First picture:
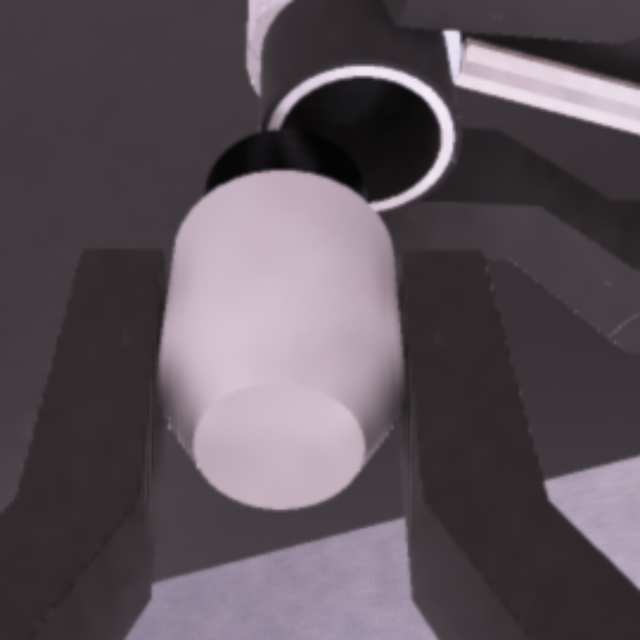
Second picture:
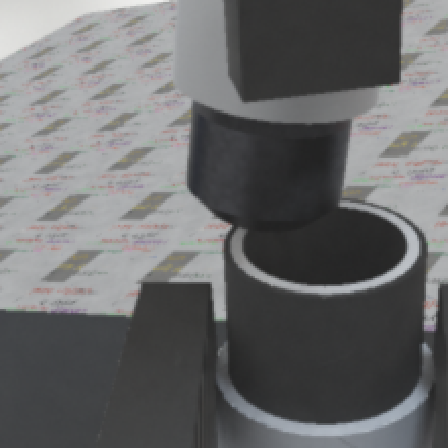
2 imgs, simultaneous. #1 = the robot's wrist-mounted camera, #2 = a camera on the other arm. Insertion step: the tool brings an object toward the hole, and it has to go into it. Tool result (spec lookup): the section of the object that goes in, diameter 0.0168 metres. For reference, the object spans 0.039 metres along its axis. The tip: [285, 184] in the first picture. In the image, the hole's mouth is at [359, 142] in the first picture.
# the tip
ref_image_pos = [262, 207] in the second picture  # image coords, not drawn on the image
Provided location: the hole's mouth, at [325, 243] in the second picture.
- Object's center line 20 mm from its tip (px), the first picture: [282, 302]
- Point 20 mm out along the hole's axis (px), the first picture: [369, 277]
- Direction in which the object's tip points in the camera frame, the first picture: [0.02, -0.52, 0.85]
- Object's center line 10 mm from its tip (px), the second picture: [271, 121]
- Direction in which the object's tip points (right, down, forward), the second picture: [-0.11, 0.91, 0.40]
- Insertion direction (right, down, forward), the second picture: [0.01, 0.89, 0.45]
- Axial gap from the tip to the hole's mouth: 0.9 mm
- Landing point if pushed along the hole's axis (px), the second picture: [262, 215]
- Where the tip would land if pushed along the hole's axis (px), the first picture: [285, 179]
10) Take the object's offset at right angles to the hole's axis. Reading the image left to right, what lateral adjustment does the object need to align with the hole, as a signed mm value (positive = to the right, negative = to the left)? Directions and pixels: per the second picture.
+6.6 mm
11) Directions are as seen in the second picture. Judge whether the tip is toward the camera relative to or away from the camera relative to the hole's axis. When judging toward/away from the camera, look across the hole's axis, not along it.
Away
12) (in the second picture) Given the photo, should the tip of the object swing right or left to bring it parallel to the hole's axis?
Right
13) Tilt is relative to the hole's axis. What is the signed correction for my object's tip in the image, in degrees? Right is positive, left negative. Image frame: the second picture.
7°
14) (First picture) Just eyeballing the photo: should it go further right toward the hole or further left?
It should go further right.
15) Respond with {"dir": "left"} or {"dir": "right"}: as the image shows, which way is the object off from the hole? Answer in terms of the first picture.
{"dir": "left"}
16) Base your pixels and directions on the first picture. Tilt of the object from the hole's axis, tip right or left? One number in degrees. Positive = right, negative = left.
1
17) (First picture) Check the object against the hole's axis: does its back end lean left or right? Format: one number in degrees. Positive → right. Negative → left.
-1
